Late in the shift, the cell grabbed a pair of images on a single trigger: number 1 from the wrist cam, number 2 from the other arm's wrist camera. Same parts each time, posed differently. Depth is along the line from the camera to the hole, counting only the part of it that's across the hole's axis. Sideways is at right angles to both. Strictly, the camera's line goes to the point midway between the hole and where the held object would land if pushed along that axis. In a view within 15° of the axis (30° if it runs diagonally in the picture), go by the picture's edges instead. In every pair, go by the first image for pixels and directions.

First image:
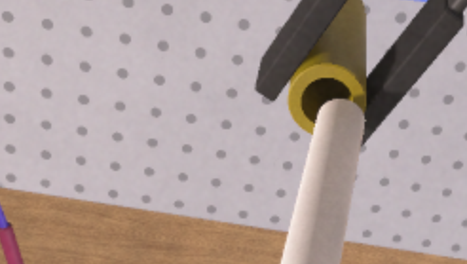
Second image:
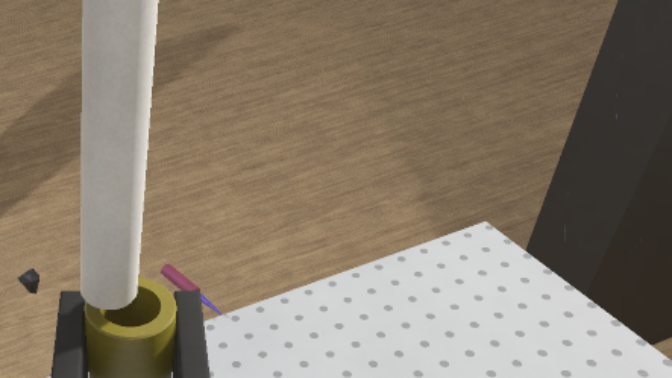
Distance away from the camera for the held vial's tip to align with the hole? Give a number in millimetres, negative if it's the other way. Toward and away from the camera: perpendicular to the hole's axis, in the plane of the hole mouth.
-2.5
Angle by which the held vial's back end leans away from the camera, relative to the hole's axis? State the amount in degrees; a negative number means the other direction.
2.5
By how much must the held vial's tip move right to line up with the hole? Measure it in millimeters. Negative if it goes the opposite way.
-3.7
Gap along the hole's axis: 3.1 mm

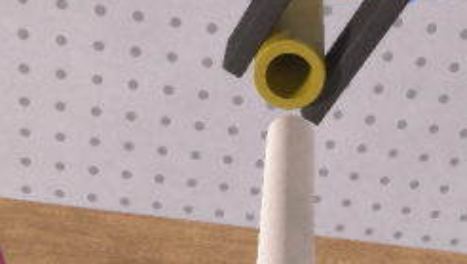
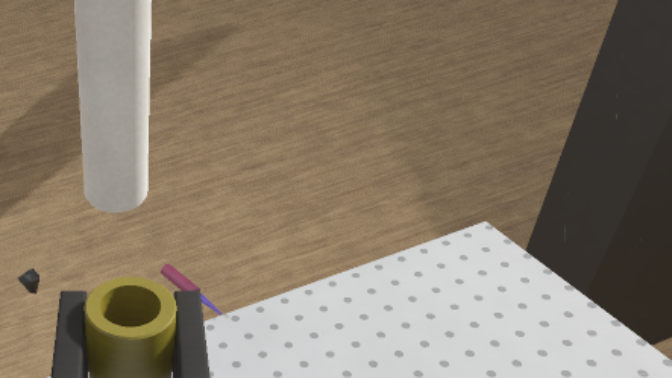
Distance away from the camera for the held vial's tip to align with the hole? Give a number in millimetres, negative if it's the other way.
-3.6
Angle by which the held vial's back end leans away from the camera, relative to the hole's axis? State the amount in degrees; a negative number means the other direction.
0.0
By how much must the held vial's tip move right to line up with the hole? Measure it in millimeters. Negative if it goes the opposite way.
-1.0
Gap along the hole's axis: 24.7 mm

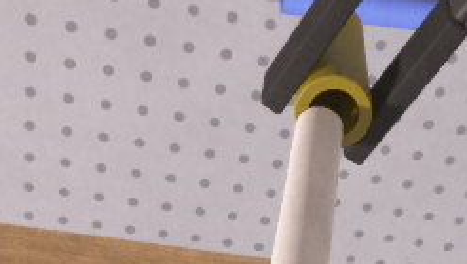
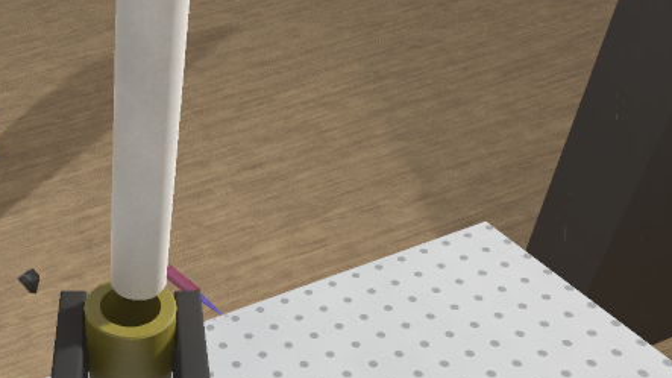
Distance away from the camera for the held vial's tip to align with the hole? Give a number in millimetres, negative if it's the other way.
-2.0
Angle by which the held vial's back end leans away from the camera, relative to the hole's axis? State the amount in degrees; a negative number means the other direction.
2.6
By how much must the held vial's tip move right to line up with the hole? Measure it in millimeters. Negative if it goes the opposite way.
3.4
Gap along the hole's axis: 2.4 mm

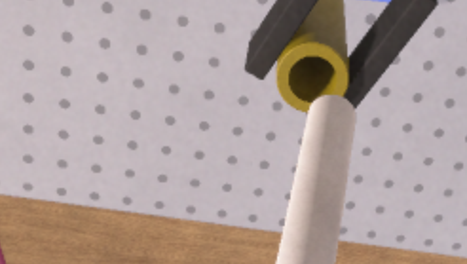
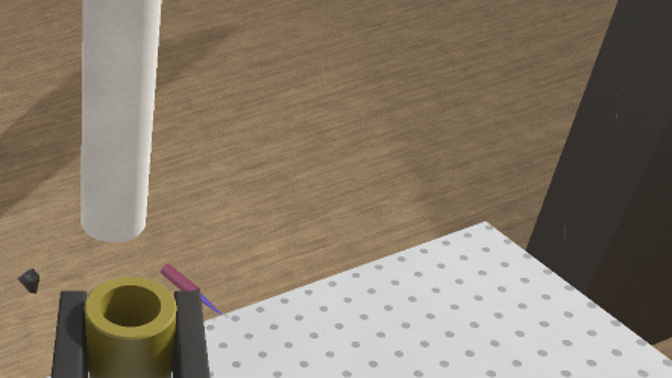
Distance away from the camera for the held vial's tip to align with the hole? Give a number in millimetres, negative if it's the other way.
1.4
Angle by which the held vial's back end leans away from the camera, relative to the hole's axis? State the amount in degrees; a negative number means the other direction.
4.0
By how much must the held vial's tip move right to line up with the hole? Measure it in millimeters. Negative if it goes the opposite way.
-4.8
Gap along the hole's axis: 22.5 mm

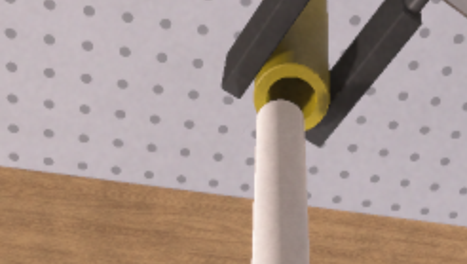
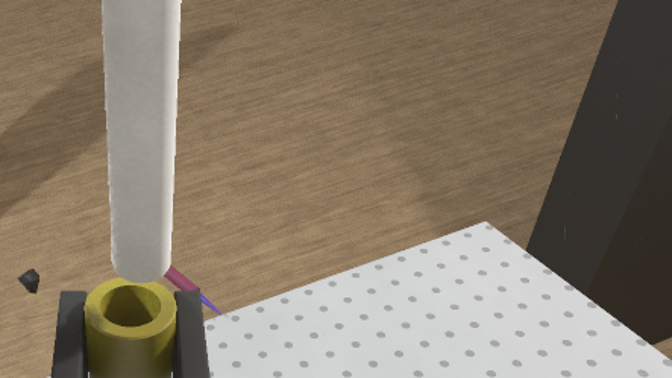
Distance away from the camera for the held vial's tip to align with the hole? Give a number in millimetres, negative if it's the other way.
0.1
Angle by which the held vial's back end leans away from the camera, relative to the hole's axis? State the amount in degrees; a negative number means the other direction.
-1.4
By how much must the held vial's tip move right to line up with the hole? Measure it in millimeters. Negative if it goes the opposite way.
2.4
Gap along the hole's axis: 9.6 mm

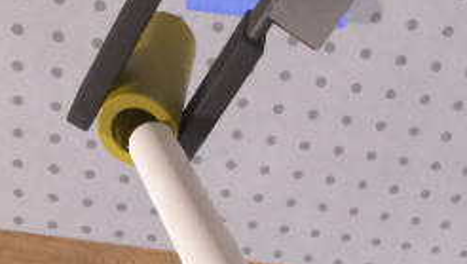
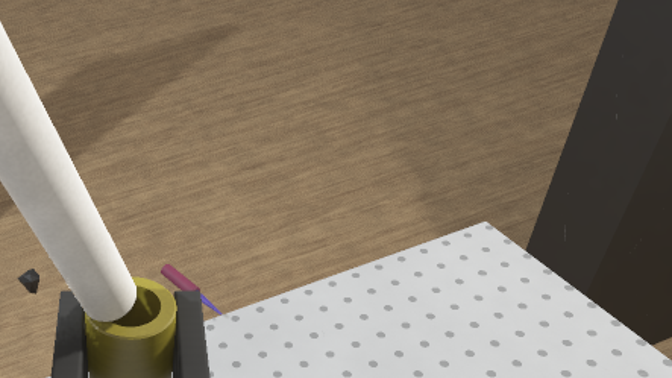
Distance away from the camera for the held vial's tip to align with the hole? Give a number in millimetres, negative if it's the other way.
-0.4
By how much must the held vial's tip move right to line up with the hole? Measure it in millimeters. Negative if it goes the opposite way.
-3.9
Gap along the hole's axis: 2.0 mm
